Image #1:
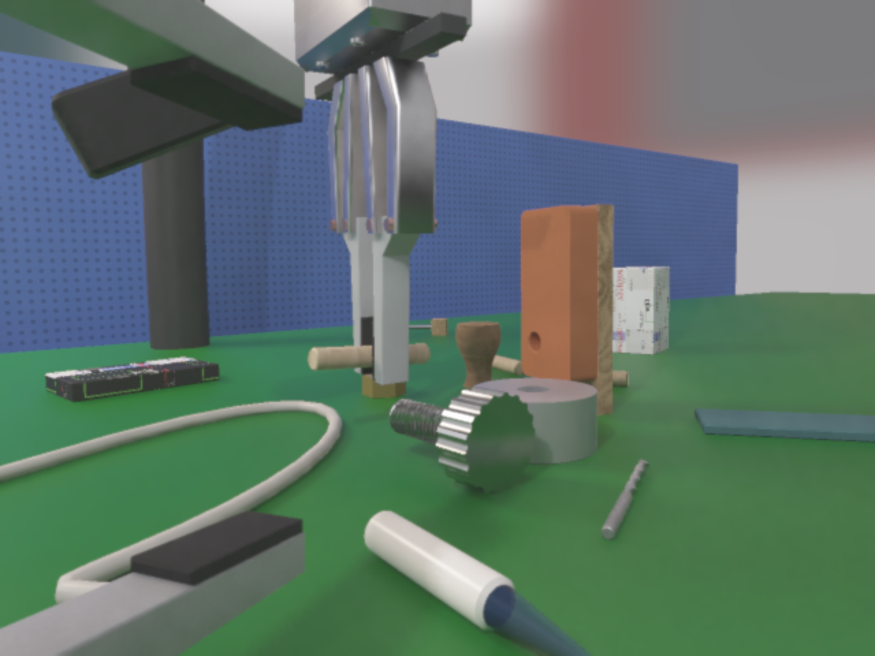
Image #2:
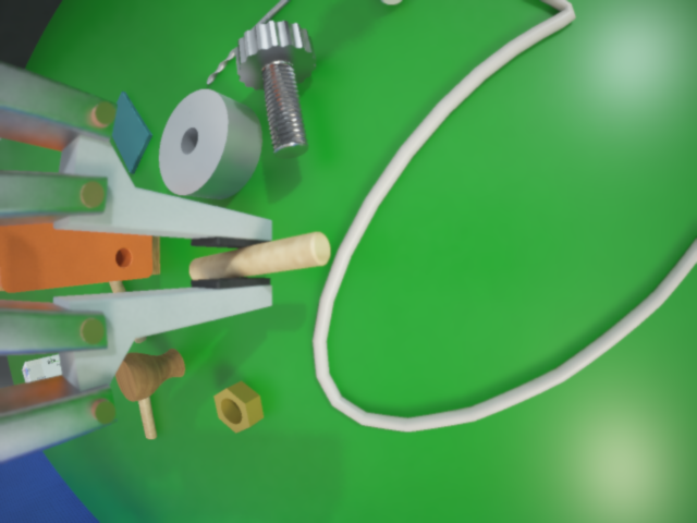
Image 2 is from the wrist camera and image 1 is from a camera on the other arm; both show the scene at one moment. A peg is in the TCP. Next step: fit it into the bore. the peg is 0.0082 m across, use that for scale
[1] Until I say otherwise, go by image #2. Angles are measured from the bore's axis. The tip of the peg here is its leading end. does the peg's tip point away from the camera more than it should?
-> yes
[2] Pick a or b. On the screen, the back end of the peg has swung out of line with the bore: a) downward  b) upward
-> b
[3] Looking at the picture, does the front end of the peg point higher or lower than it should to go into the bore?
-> lower
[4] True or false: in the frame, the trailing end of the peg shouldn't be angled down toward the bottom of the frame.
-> False
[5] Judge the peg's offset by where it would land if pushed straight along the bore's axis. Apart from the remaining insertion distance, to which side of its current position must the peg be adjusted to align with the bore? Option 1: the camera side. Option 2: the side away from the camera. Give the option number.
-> 1
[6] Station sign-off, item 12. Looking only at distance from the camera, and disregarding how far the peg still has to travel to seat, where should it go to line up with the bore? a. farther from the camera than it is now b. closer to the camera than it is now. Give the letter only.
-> b
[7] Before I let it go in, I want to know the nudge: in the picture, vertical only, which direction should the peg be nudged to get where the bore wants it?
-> Up
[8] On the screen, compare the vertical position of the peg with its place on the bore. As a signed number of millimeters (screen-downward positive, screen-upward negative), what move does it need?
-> -3.1 mm
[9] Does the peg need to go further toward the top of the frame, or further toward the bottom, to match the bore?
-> Further toward the top
